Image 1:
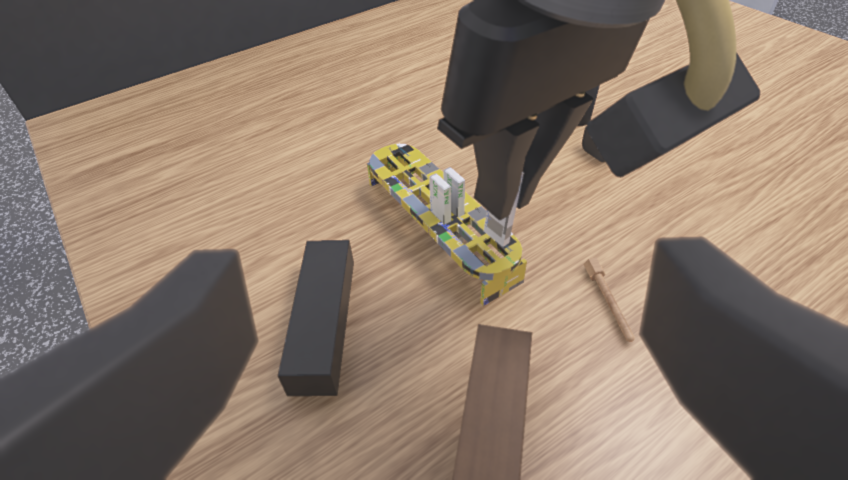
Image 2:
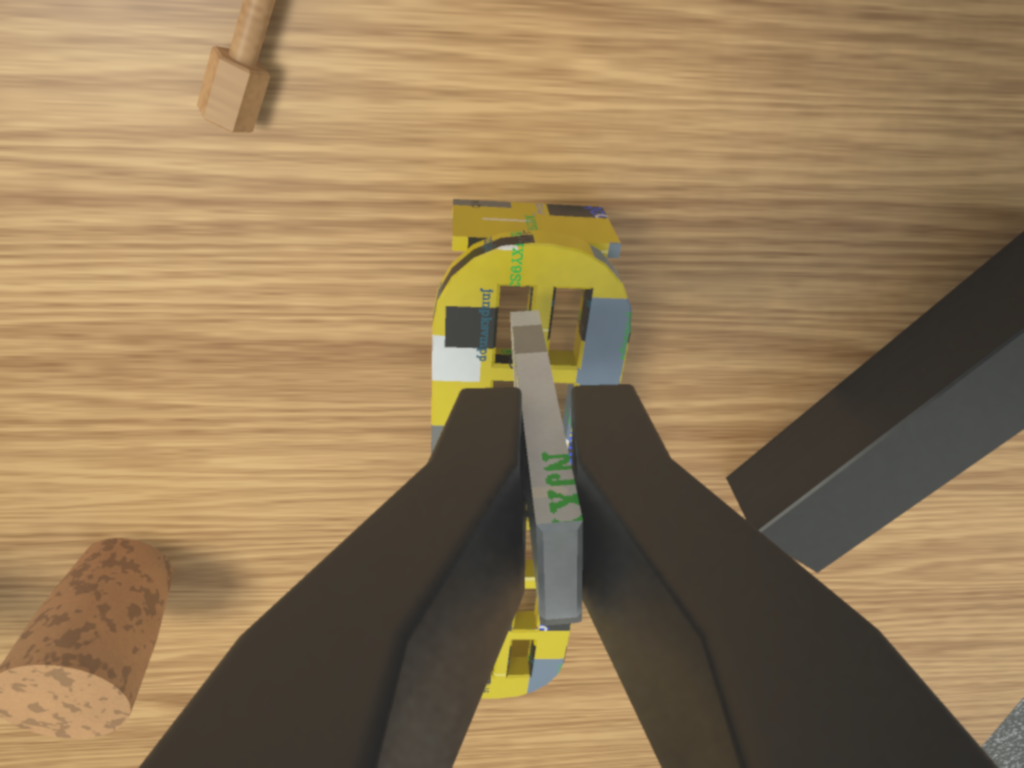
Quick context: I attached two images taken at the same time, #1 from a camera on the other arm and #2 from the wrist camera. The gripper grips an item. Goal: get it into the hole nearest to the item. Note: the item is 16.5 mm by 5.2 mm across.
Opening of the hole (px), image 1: (495, 247)
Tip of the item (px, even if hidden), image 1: (496, 237)
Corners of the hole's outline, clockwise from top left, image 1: (482, 240), (490, 236), (509, 253), (500, 257)
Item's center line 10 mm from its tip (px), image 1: (498, 226)
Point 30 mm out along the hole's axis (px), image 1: (499, 211)
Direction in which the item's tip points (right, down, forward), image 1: [-0.01, 0.65, 0.76]
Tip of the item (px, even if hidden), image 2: (525, 350)
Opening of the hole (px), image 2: (513, 328)
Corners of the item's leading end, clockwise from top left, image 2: (513, 313), (534, 312), (537, 384), (517, 385)
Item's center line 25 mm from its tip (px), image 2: (537, 425)
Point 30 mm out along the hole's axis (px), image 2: (526, 418)
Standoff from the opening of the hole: 10 mm
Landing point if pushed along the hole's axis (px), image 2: (521, 323)
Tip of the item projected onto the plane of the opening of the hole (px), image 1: (495, 249)
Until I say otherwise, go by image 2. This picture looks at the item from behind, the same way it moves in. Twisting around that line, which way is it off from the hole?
Counterclockwise.
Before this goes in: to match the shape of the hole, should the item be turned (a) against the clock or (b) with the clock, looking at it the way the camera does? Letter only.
b
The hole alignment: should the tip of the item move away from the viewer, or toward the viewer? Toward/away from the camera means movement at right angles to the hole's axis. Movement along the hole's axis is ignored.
Away
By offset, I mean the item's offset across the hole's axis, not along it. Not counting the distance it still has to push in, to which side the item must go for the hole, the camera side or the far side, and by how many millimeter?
To the far side, 1 mm.
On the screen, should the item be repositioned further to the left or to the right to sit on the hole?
It should be repositioned further to the left.
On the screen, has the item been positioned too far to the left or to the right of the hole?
It has been positioned too far to the right.
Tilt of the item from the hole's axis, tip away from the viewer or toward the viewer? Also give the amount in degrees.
4° away
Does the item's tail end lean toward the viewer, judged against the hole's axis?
Yes
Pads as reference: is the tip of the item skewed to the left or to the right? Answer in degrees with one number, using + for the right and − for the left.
-5
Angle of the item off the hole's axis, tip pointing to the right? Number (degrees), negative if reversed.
0
